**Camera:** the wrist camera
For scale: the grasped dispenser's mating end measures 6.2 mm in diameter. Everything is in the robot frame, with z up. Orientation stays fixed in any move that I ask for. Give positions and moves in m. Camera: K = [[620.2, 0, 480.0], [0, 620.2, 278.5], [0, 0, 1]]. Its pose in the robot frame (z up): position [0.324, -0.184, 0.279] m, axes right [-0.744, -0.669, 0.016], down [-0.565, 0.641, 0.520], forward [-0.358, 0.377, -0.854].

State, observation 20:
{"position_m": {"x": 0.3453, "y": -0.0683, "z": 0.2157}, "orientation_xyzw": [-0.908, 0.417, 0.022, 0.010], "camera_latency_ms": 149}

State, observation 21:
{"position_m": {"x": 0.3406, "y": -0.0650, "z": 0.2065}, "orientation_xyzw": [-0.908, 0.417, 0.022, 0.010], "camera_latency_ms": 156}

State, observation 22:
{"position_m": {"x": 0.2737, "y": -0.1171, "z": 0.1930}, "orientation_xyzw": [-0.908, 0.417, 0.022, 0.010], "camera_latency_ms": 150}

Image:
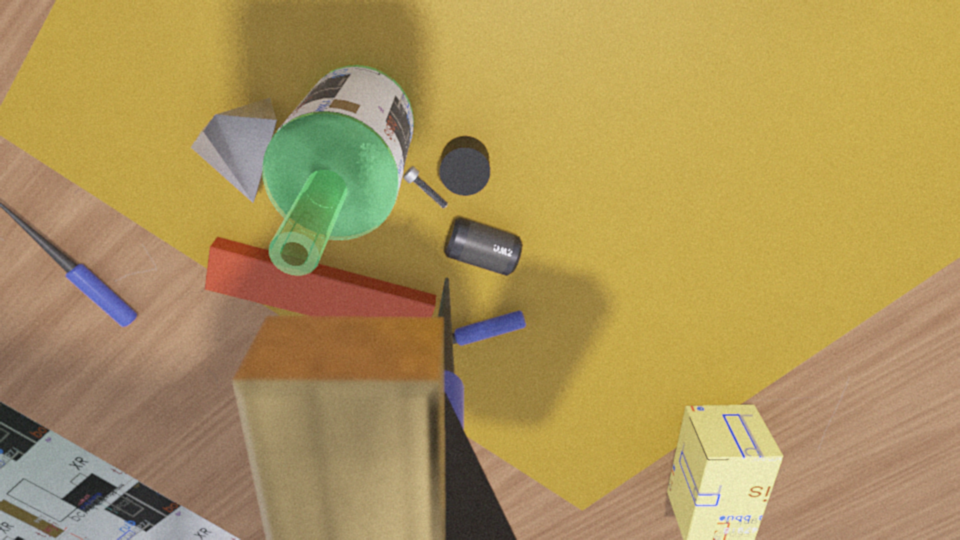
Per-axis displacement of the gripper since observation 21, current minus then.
{"x": -0.0669, "y": -0.0521, "z": -0.0135}
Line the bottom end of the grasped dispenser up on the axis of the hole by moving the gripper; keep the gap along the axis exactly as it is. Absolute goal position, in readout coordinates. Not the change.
{"x": 0.3069, "y": -0.0898, "z": 0.1930}
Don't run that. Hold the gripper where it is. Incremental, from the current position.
{"x": 0.0000, "y": 0.0000, "z": 0.0000}
